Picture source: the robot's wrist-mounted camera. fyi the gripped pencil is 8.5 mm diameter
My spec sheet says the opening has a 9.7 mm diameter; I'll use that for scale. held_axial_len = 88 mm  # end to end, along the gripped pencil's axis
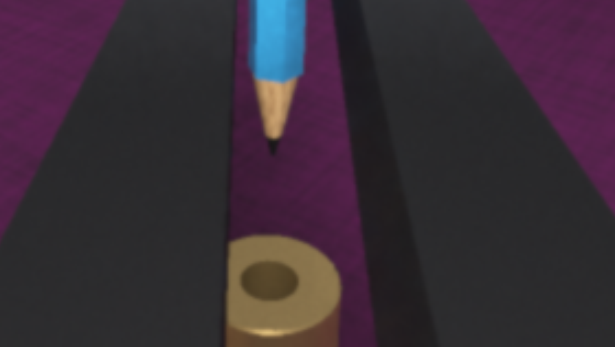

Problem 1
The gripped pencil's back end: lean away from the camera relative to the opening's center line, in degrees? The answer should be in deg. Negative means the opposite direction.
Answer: 0

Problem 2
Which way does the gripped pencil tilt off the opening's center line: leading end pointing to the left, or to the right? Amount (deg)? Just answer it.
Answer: 0°

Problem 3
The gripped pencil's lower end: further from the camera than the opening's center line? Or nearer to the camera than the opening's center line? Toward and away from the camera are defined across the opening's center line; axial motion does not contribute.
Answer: nearer

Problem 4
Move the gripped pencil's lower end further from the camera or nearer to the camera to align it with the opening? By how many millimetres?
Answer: further, 2 mm

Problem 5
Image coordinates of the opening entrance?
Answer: [269, 280]

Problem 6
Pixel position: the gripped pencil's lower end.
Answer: [272, 153]

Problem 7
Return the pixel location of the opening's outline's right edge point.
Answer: [298, 281]

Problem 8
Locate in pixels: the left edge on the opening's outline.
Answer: [240, 279]

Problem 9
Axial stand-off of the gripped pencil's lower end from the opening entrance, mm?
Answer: 26 mm

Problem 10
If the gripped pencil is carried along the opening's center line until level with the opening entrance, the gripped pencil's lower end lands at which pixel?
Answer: [269, 287]

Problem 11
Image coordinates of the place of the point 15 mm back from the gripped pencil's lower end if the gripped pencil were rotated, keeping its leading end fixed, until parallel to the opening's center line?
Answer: [275, 69]

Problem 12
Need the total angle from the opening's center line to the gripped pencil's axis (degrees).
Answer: 0°
